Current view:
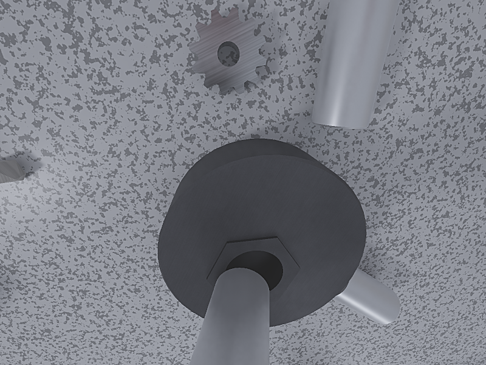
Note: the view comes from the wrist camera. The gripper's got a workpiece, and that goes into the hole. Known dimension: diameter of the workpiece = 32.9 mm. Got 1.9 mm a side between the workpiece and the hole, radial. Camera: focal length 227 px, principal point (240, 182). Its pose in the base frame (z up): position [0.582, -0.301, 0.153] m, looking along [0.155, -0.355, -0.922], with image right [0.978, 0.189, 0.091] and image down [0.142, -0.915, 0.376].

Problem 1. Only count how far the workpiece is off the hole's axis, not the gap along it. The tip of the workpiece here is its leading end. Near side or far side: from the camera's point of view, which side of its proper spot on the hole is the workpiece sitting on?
Far side
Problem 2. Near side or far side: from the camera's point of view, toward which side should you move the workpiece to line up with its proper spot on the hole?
Near side
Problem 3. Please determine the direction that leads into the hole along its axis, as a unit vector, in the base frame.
[0.00, 0.00, -1.00]
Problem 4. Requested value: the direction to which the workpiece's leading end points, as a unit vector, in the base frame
[0.23, -0.07, -0.97]
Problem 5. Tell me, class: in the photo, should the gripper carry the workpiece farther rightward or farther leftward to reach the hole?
It should carry it farther rightward.
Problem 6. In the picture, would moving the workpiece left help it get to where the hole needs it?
No
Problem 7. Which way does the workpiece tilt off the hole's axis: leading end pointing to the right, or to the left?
Right
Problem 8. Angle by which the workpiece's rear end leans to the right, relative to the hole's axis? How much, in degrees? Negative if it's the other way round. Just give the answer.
-11
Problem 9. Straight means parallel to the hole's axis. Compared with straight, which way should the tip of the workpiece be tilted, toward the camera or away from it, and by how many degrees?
Toward the camera, 8°
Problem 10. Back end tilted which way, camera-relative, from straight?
Toward the camera.
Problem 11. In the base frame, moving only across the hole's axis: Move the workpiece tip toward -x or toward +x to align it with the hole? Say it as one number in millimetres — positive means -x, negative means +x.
-7.0
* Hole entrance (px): (254, 274)
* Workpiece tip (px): (241, 291)
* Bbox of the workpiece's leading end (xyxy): [215, 268, 269, 313]
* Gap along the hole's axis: 6.6 mm
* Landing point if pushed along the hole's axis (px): (240, 282)
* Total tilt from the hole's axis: 14°
